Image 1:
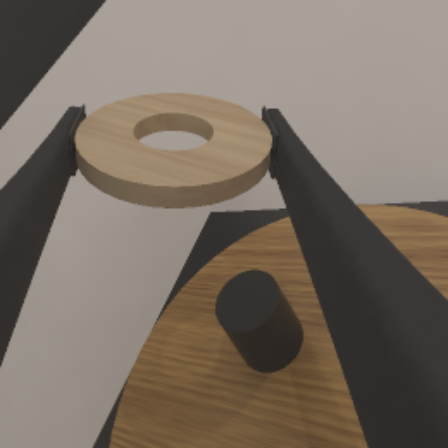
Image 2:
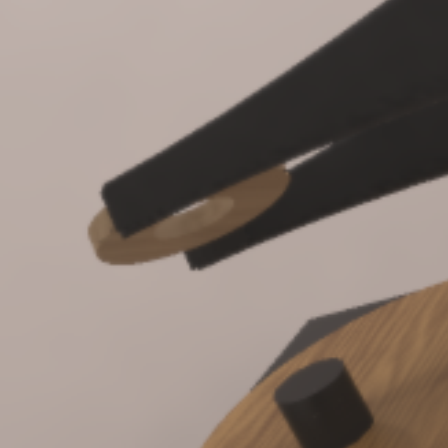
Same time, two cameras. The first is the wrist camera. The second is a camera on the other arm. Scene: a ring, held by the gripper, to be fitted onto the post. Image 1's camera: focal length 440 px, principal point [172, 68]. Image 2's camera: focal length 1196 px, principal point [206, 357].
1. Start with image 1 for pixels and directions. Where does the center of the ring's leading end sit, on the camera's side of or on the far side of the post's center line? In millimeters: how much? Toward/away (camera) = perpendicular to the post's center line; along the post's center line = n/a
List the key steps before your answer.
Image 1: leading end at [173, 149], post at [246, 299]
Image 2: leading end at [193, 218], post at [308, 380]
Let g be the gap along the axis, d the offset away from image 1's camera, and s the offset to the right in image 1
s ≈ 4.8 mm
In image 1 it looks 40.8 mm out along the axis: 0.72 g + 0.7 d - 0.02 s = 40.8
In image 2 it looks -5.3 mm across the axis (right is positive): -0.99 d - 0.11 s = -5.3
Solving: g = 52.1 mm, d = 4.8 mm
Answer: far side, 4.8 mm
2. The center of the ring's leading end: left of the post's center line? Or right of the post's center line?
right
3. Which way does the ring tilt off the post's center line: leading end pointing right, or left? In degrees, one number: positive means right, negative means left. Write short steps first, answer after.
Leading end at [173, 149]
10 mm back along its center line: [173, 116]
If it were straight, that would be at [155, 120]
The difference has a component of 16.8 px right
At about 3.66 px/mm, that's 16.8 / 3.66 = 4.6 mm
Its rear end leans asin(4.6 / 10) = 27° that way, so its leading end points left
Answer: -27
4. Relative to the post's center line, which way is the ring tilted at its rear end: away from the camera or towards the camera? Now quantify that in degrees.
towards, 10°
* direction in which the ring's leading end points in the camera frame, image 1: [-0.01, 0.94, 0.33]
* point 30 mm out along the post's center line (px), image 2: [255, 285]
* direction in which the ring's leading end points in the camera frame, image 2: [0.38, 0.91, -0.18]
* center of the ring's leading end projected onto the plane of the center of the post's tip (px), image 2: [288, 384]
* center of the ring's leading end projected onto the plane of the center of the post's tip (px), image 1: [252, 279]
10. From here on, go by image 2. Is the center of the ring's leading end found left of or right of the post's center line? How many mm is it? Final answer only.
left, 5.2 mm
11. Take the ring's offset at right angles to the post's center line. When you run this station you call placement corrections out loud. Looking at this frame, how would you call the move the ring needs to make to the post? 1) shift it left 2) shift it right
2
